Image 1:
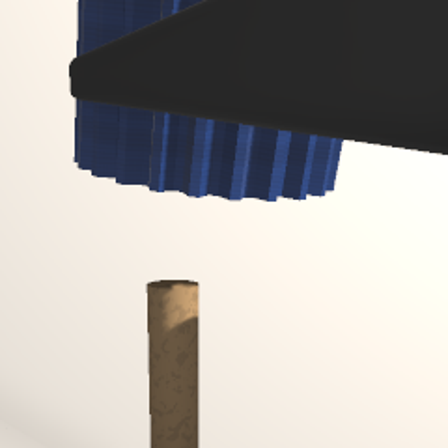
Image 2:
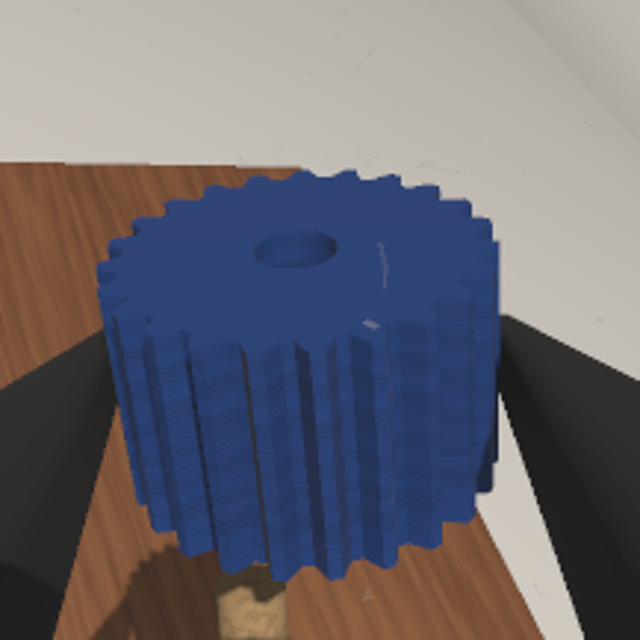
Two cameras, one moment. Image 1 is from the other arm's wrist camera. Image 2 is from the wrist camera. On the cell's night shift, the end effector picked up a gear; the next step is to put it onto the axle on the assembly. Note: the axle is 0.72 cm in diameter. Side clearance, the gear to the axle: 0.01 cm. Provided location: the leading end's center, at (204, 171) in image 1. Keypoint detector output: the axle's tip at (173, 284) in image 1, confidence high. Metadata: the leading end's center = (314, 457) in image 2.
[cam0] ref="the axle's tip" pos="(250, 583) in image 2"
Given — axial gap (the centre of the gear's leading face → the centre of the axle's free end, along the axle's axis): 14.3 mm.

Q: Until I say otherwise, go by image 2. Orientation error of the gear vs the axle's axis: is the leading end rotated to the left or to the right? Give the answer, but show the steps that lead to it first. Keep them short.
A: Leading end at (314, 457)
20 mm back along its center line: (297, 276)
If it were straight, that would be at (308, 261)
The difference has a component of 11.7 px to the left
At about 11.08 px/mm, that's 11.7 / 11.08 = 1.1 mm
Its back end leans asin(1.1 / 20) = 3° that way, so its leading end points to the right
So: right

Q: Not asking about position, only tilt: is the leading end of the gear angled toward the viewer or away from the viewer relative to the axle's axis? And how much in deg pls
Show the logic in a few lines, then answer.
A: If it were straight, the gear would be seen about 63° from end-on
It's seen about 54° from end-on
Its back end leans 63 - 54 = 9° toward the viewer, so its leading end points away from the viewer
So: away, 9°

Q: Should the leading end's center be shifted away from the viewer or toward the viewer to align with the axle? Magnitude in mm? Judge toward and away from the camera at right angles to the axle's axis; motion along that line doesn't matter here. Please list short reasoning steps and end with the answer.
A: Image 2: leading end at (314, 457), axle at (250, 583)
Image 1: leading end at (204, 171), axle at (173, 284)
Let g be the gap along the axis, d the offset away from image 2's camera, and s the offset to the right in image 2
s ≈ 6.9 mm
In image 2 it looks 11.7 mm out along the axis: 0.84 g + 0.54 d - 0.02 s = 11.7
In image 1 it looks 4.4 mm across the axis (right is positive): -0.81 d + 0.59 s = 4.4
Solving: g = 14.4 mm, d = -0.4 mm
So: away, 0.4 mm
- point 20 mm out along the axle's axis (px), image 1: (171, 125)
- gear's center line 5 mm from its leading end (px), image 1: (208, 131)
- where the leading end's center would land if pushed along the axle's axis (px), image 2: (317, 583)
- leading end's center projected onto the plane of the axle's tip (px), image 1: (203, 277)
